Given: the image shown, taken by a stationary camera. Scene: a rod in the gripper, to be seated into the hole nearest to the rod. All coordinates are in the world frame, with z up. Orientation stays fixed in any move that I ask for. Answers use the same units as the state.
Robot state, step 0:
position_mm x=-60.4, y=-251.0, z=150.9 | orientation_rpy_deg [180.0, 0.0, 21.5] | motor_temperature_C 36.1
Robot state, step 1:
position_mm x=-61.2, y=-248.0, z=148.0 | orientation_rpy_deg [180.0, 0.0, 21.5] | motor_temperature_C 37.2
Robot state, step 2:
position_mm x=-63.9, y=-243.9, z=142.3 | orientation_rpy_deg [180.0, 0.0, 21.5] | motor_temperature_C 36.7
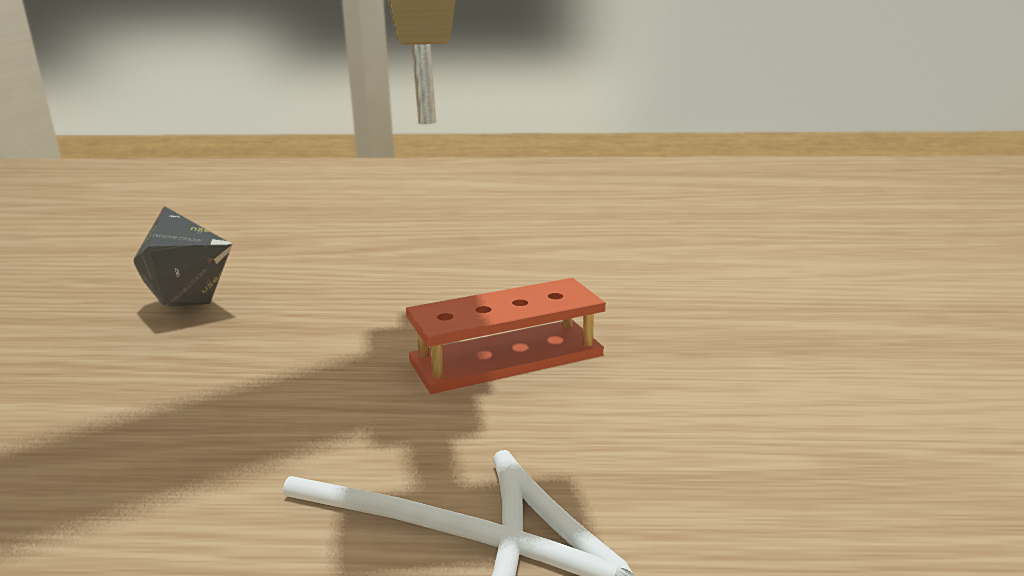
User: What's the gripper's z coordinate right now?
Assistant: 142.3

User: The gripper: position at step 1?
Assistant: x=-61.2, y=-248.0, z=148.0

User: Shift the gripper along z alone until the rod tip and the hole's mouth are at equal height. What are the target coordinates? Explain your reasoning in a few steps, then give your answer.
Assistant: Now at x=-63.9, y=-243.9, z=142.3
Move by x=0.0, y=0.0, z=-84.4
x: -63.9 + 0.0 = -63.9
y: -243.9 + 0.0 = -243.9
z: 142.3 - 84.4 = 57.9
=> x=-63.9, y=-243.9, z=57.9

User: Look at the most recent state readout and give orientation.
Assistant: [180.0, 0.0, 21.5]
